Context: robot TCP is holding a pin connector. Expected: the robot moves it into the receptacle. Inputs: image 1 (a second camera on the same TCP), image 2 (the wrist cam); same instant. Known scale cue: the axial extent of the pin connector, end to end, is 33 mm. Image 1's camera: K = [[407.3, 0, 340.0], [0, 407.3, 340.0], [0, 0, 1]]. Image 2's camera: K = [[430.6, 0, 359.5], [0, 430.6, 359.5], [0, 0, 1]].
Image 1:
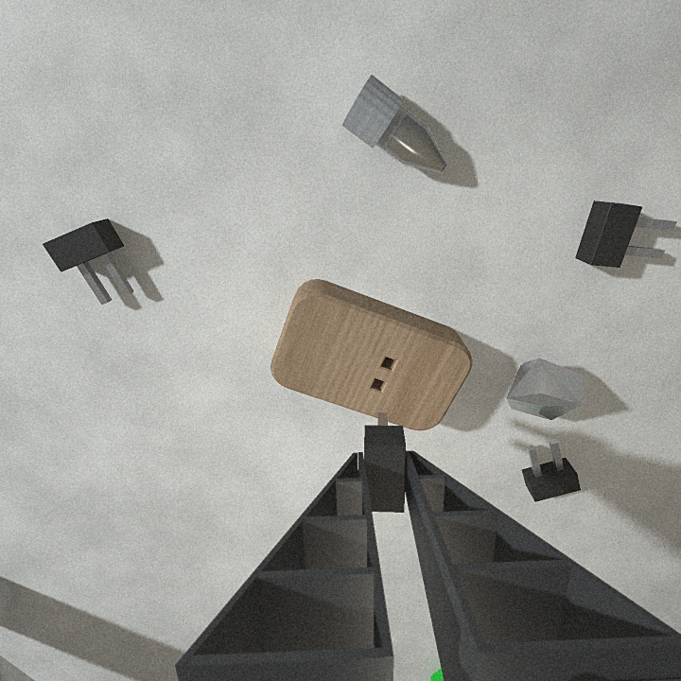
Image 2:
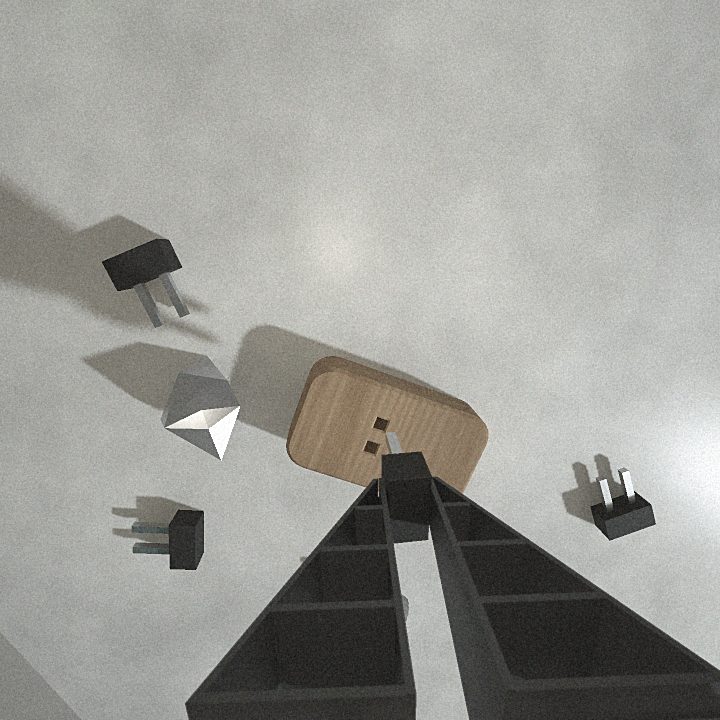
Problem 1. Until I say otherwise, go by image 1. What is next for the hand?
Tilt the pin connector's tail end 2.1° right and 8.9° to the far side, pivoting on its tip. Twist it 22.6° clockwise, as seen from its tail end. Move the pin connector 4 mm right and 8 mm to the near side. Then push it straight in.
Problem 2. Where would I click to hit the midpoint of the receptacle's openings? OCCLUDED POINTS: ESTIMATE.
(383,375)
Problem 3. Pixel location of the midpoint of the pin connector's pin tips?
(382,430)
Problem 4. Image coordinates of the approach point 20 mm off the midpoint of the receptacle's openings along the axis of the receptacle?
(387,398)
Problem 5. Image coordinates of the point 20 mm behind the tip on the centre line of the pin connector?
(383,458)
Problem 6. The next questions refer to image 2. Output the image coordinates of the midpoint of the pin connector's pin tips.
(390,449)
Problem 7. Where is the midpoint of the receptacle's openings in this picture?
(375,436)
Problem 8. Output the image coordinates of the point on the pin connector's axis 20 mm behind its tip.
(401,484)
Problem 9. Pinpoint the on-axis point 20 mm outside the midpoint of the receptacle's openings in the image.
(380,457)
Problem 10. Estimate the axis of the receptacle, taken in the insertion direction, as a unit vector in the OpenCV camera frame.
[-0.05, -0.25, 0.97]
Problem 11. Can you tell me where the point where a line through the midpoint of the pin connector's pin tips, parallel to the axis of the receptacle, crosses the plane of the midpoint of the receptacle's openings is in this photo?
(382,418)
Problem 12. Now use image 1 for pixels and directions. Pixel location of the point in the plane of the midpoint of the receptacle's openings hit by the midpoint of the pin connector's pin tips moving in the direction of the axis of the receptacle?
(376,390)
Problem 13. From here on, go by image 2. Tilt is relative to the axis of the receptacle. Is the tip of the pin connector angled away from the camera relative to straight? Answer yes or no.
no
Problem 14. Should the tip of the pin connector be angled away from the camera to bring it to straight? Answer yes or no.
yes
